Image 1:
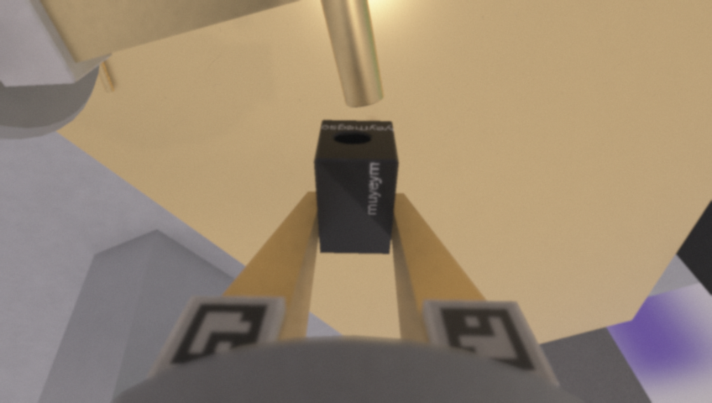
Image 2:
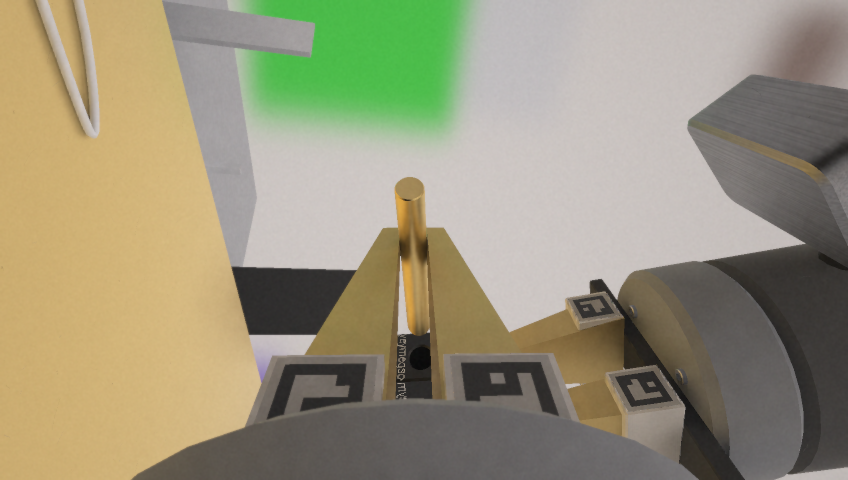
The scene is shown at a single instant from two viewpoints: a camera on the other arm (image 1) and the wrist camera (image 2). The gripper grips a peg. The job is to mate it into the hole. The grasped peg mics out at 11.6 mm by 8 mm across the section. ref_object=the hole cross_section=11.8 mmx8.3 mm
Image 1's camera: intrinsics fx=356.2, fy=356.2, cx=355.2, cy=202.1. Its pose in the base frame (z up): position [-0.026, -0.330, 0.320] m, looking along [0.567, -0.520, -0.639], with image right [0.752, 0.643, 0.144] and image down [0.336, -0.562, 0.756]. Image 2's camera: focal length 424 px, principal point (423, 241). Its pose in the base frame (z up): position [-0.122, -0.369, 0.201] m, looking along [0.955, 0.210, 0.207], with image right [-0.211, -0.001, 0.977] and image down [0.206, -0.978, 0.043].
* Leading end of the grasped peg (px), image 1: (364, 100)
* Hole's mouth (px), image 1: (352, 137)
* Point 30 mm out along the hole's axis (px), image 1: (353, 34)
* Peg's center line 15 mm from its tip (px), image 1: (354, 48)
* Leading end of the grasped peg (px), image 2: (418, 323)
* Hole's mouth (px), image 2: (420, 356)
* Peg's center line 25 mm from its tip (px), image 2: (415, 271)
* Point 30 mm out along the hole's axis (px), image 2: (414, 285)
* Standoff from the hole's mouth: 12 mm
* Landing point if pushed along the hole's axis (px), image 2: (421, 349)
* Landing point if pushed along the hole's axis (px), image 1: (363, 137)
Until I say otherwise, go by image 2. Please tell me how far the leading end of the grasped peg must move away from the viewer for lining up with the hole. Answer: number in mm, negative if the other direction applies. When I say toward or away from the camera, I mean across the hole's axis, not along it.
-4
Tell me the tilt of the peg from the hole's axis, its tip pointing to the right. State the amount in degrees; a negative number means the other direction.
-1
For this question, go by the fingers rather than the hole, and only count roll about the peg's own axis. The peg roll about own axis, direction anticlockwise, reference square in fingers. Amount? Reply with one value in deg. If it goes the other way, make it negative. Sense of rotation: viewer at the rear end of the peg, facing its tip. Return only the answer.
2
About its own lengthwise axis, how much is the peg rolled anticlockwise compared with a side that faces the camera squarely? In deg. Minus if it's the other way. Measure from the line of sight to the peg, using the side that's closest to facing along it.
-1
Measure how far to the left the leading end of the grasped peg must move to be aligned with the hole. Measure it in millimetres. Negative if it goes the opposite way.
0
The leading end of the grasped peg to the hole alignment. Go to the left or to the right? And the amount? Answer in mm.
0 mm
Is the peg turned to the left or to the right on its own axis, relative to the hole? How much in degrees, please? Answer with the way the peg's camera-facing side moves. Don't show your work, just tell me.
2° right
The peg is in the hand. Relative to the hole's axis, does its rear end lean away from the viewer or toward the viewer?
Toward
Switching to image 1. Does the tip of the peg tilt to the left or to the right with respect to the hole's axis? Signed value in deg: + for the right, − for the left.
13
